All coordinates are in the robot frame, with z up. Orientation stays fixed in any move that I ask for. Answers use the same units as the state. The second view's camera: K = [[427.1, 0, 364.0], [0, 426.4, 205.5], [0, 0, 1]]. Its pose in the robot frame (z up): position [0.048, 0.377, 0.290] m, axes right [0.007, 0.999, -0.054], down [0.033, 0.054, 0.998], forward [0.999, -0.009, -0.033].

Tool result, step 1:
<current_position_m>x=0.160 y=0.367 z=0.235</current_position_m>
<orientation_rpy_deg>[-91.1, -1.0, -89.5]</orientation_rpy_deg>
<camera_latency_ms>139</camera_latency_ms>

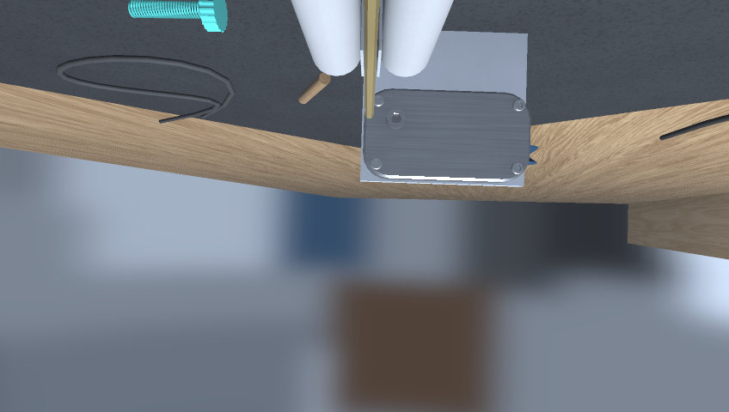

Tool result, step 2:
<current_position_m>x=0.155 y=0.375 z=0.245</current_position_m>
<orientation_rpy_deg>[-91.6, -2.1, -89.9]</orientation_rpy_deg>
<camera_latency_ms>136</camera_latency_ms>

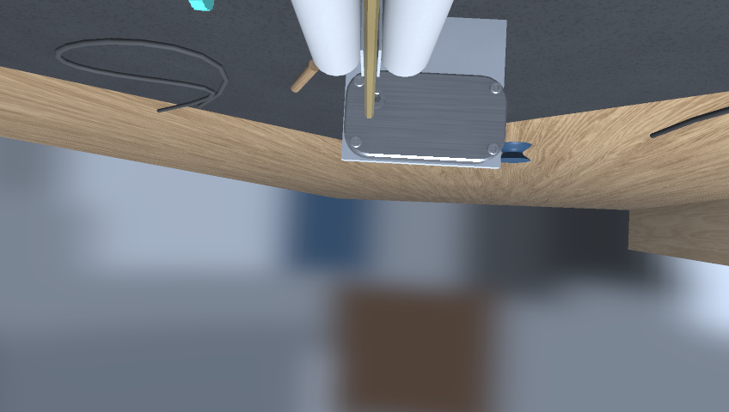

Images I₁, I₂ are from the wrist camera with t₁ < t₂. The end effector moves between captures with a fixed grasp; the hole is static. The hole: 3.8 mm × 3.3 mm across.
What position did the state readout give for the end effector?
x=0.155 y=0.375 z=0.245
